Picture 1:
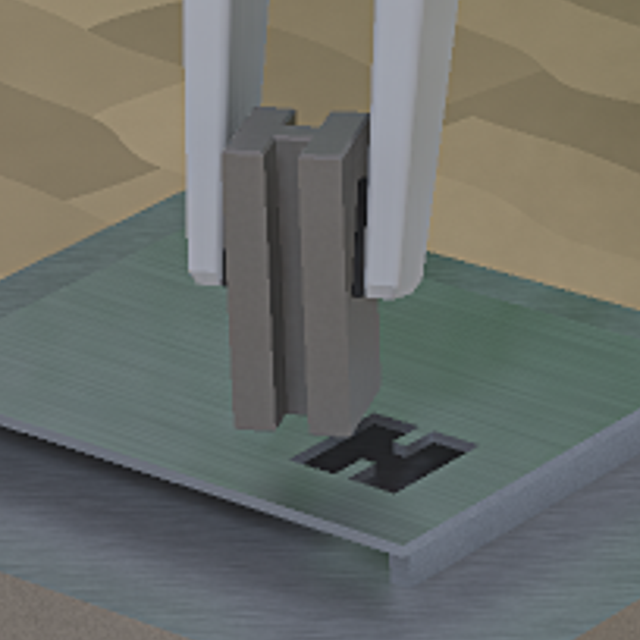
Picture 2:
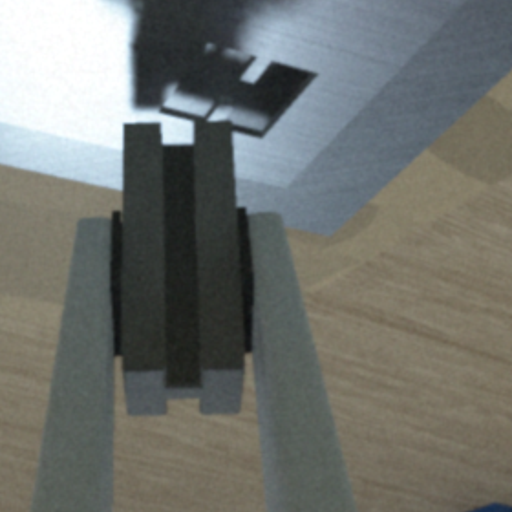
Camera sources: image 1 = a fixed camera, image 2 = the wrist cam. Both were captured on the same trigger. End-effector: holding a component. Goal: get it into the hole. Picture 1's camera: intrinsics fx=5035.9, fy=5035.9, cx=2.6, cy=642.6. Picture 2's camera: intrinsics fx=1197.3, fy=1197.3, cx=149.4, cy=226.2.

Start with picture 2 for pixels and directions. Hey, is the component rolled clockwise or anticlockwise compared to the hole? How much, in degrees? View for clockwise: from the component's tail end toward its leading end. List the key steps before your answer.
Across its leading end, its midline runs from [127, 151] to [227, 149]
Matched to the hole, that would run from [131, 139] to [222, 161]
So it's rolled about 25° anticlockwise
Final answer: Anticlockwise, 25°
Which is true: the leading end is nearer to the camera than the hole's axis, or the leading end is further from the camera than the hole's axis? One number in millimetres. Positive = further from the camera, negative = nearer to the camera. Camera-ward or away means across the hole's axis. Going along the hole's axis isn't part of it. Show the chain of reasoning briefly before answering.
Picture 2: leading end at [177, 150], hole at [236, 93]
Picture 1: leading end at [308, 409], hole at [384, 452]
Let g be the gap along the axis, d the offset away from picture 2's camera, and s the offset to the right in picture 2
s ≈ -8.5 mm
In picture 2 it looks 7.2 mm out along the axis: 0.8 g + 0.6 d + 0.02 s = 7.2
In picture 1 it looks 5.5 mm out along the axis: 0.9 g - 0.42 d - 0.09 s = 5.5
Solving: g = 6.8 mm, d = 3.2 mm
Final answer: 3.2
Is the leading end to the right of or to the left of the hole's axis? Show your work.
Leading end at [177, 150], hole at [236, 93]
Gap along the axis ≈ 6.7 mm
Pushed straight in, it lands at [176, 111]
Its miss has a component of 60.9 px to the left
Scale that way ≈ 7.18 px/mm
Offset = 60.9 / 7.18 = 8.5 mm
Final answer: Left
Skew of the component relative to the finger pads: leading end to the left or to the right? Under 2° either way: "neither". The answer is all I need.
neither
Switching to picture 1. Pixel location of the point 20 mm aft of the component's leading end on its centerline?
[301, 257]
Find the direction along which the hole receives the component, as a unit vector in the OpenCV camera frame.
[0.06, 0.89, 0.46]
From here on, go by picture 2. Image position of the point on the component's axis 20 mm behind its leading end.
[180, 277]
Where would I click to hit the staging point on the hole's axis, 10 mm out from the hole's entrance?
[240, 153]
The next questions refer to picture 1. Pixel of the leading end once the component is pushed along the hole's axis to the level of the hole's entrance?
[310, 460]
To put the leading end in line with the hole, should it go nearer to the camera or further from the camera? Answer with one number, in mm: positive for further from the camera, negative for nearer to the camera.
1.3
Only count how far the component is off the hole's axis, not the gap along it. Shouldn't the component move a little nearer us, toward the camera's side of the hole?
No
